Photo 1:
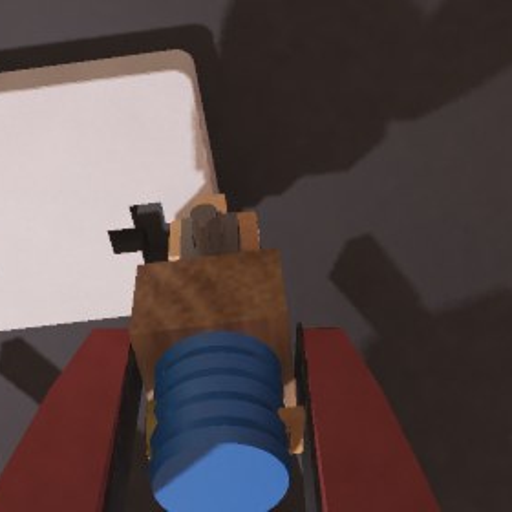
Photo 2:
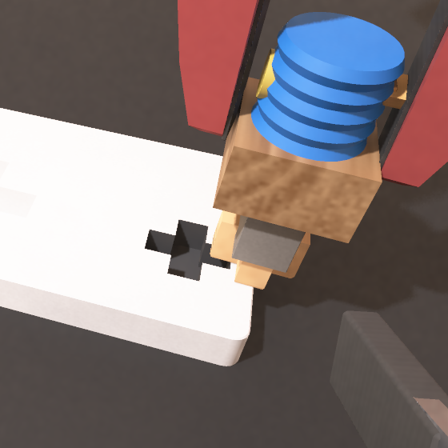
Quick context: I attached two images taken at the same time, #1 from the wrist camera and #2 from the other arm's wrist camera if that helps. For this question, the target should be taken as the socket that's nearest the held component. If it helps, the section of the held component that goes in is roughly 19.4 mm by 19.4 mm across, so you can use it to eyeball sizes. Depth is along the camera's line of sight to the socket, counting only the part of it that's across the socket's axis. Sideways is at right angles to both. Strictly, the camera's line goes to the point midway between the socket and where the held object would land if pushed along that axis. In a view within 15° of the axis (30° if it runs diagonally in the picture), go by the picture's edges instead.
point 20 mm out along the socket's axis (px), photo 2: [208, 182]
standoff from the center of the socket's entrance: 0.4 mm
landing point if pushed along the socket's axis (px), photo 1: [215, 225]
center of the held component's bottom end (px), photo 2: [251, 258]
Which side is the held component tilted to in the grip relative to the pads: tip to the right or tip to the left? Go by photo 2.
left
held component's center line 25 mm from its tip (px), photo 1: [217, 316]
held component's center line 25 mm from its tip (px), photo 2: [286, 175]
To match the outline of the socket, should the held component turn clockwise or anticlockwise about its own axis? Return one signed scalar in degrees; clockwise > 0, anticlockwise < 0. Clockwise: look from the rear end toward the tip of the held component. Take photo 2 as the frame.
-1.3
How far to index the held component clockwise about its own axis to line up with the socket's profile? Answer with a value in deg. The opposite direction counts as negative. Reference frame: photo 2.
-1.3
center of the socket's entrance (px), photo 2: [188, 248]
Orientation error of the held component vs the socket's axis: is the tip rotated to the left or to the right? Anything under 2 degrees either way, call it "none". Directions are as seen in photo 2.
none
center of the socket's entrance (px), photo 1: [153, 237]
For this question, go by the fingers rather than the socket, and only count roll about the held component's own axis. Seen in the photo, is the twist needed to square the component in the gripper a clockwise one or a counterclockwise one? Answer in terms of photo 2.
It's a clockwise twist.
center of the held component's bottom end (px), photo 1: [215, 226]
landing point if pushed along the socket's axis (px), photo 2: [251, 259]
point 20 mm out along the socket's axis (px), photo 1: [144, 306]
